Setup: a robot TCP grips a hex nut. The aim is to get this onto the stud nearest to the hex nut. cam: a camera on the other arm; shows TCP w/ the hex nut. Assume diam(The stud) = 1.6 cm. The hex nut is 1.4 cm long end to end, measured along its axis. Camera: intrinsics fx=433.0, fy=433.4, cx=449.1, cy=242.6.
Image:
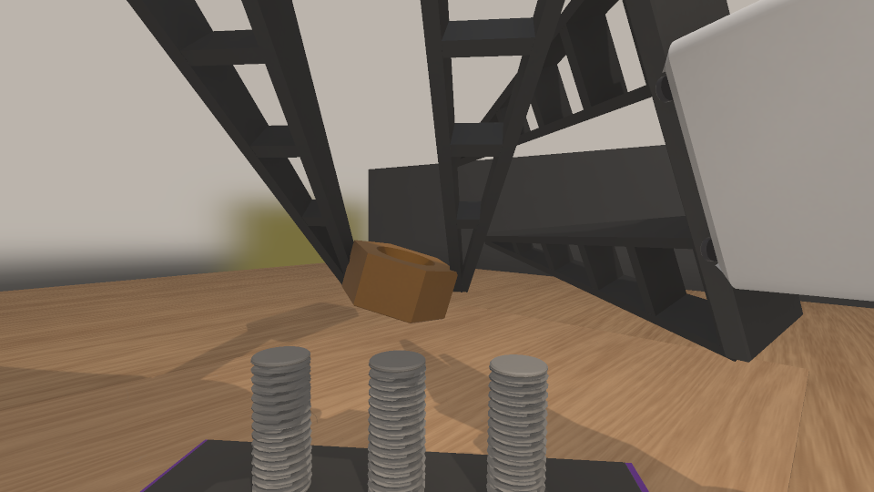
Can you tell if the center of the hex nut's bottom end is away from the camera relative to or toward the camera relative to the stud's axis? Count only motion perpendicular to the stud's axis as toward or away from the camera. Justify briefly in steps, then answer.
Bottom at (392, 303), stud at (397, 358)
Gap along the axis ≈ 14.9 mm
Pushed straight on, it lands at (392, 356)
Its miss has a component of 1.7 px away from the camera
Scale that way ≈ 1.18 px/mm
Offset = 1.7 / 1.18 = 1.4 mm
Answer: Away

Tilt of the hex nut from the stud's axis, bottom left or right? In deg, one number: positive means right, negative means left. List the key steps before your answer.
Bottom at (392, 303)
10 mm back along its center line: (402, 268)
If it were straight, that would be at (392, 266)
The difference has a component of 9.8 px right
At about 3.71 px/mm, that's 9.8 / 3.71 = 2.6 mm
Its upper end leans asin(2.6 / 10) = 15° that way, so its bottom points left
Answer: -15

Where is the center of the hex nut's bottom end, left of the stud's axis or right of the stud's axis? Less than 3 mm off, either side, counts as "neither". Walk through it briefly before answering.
Bottom at (392, 303), stud at (397, 358)
Gap along the axis ≈ 14.9 mm
Pushed straight on, it lands at (392, 356)
Its miss has a component of 5.3 px left
Scale that way ≈ 3.69 px/mm
Offset = 5.3 / 3.69 = 1.4 mm
Answer: neither
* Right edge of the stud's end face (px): (424, 357)
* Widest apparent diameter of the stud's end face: 53 px
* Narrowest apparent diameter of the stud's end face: 17 px
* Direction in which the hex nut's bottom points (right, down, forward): [-0.28, 0.95, 0.10]
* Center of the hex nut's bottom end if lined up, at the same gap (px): (397, 304)
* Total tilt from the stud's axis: 16°
